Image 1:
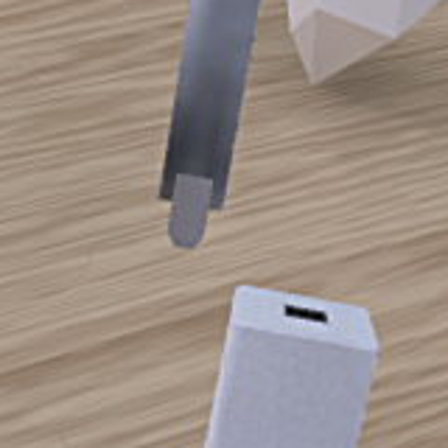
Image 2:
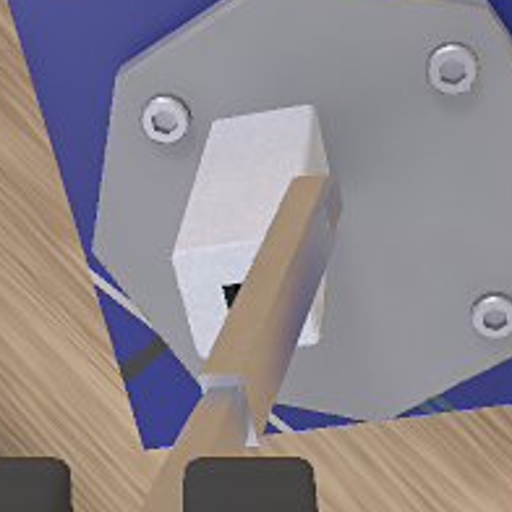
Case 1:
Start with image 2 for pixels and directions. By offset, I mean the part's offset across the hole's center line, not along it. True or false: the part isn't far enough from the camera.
True
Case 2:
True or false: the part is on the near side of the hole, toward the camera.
True
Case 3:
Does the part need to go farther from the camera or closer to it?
Farther from the camera, by 15.3 mm.
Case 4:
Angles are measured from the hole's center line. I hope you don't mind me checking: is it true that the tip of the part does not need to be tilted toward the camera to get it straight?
Yes
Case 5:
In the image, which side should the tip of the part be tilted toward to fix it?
Left
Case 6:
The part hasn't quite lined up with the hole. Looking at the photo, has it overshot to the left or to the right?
It has overshot to the right.
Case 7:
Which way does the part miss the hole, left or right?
right
